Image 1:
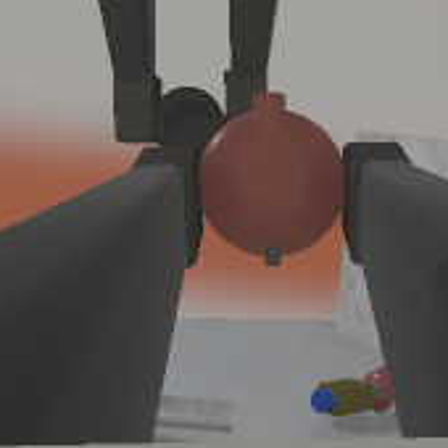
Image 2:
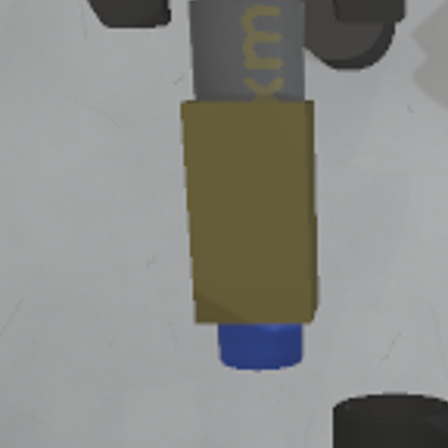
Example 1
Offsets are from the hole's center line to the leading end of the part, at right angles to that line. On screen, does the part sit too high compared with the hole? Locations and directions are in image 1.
No
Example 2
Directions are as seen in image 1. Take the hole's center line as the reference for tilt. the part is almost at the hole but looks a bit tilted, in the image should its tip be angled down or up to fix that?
its tip should be angled up.
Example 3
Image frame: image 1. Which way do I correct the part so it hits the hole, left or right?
left
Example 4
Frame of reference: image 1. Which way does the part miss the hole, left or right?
right
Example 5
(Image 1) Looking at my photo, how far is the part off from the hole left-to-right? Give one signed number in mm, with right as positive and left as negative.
+20.5 mm
